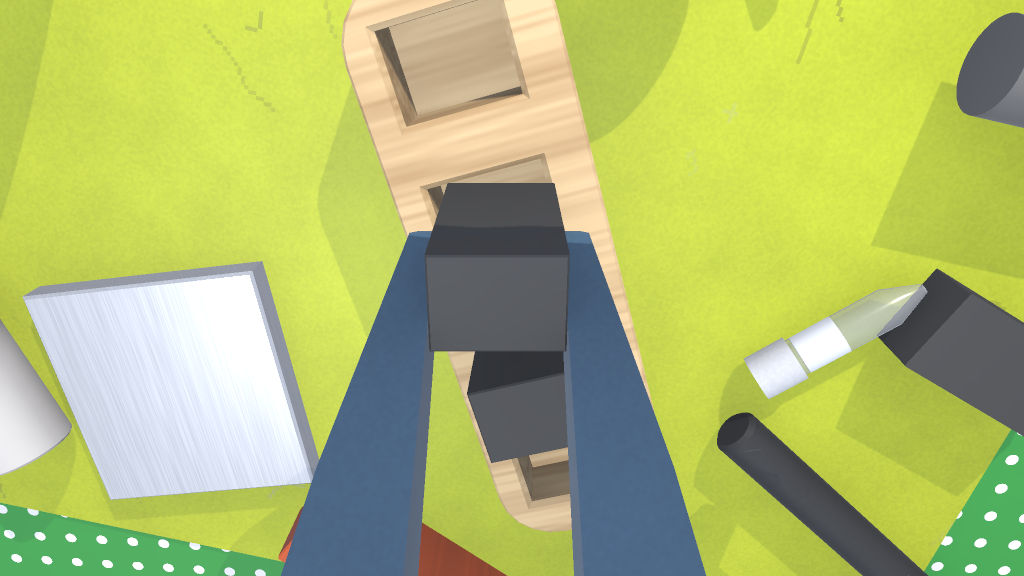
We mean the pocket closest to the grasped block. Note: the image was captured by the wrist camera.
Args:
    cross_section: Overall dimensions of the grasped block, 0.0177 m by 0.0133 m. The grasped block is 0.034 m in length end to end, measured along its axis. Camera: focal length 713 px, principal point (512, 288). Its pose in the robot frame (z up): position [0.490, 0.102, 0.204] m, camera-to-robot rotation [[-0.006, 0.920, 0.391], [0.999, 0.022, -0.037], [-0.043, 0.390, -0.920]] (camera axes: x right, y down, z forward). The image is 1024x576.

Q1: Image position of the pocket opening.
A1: (495, 218)
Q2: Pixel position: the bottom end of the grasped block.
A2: (501, 220)
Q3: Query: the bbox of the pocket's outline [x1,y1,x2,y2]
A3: [426, 160, 563, 272]
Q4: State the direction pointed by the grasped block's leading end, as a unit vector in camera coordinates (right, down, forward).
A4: [0.00, -0.39, 0.92]
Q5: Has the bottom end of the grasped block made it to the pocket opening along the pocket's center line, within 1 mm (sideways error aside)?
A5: yes
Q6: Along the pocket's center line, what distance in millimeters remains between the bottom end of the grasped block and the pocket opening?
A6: 0.5 mm
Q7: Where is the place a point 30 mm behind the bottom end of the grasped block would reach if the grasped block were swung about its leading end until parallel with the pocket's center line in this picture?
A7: (488, 290)
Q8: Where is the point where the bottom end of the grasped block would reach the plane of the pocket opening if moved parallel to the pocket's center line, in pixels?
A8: (501, 220)
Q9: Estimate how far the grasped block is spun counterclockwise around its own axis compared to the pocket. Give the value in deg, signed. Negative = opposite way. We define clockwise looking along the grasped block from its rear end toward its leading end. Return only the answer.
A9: -16
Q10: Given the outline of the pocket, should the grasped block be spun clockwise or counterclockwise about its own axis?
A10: counterclockwise
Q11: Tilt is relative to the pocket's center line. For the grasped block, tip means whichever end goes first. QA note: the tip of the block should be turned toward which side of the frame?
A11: Right
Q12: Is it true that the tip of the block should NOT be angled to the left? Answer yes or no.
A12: yes
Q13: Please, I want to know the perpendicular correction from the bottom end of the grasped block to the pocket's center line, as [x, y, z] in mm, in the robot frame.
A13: [-0.3, -1.0, 0.0]
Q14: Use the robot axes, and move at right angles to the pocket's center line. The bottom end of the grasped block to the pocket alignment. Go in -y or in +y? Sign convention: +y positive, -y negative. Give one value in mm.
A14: -1.0
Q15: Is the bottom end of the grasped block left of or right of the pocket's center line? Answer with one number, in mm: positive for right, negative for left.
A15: 1.0
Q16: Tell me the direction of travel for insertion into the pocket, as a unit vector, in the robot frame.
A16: [0.00, 0.00, -1.00]
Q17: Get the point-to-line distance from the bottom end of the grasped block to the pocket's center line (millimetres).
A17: 1.0 mm
